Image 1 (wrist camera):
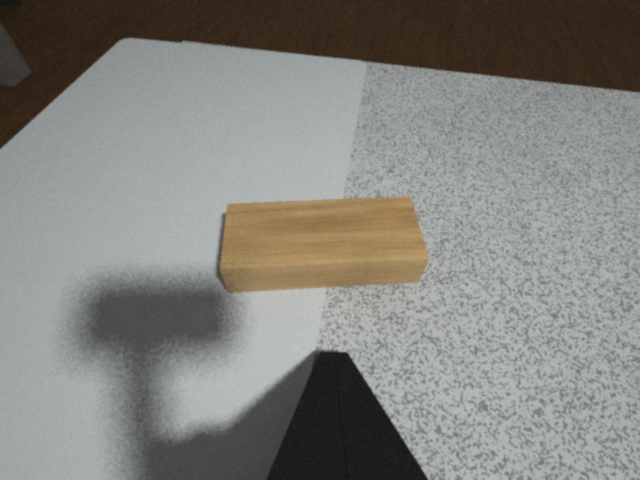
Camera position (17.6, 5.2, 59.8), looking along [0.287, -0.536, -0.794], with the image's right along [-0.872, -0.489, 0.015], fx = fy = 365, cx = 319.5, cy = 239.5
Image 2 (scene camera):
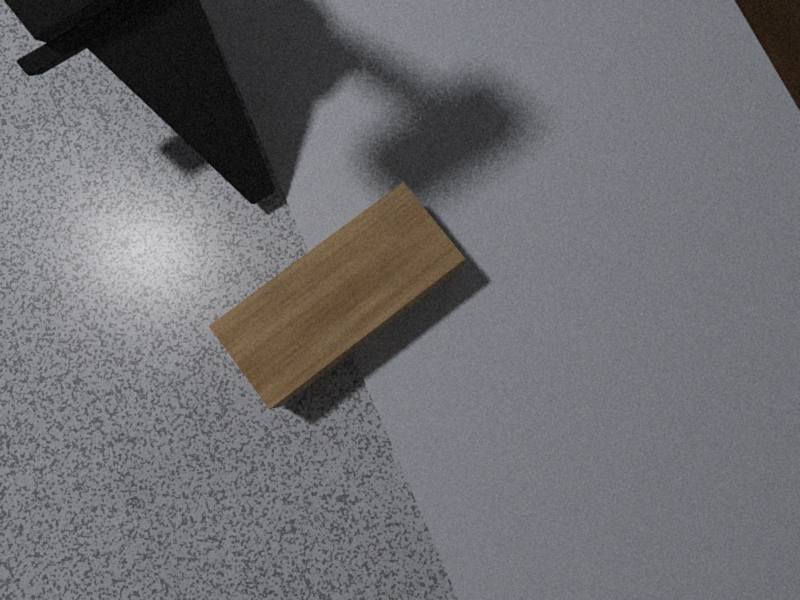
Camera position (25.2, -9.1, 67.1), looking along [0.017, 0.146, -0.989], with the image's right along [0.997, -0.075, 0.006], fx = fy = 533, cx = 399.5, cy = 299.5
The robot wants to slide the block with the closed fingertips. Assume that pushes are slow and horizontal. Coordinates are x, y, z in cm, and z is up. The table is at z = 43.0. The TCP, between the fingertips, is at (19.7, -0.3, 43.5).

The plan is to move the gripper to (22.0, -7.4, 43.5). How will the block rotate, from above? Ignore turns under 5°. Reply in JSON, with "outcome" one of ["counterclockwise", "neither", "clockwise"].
{"outcome": "counterclockwise"}

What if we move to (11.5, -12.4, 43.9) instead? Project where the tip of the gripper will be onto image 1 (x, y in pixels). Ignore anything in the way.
(565, 239)

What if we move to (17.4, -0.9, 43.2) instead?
(383, 373)
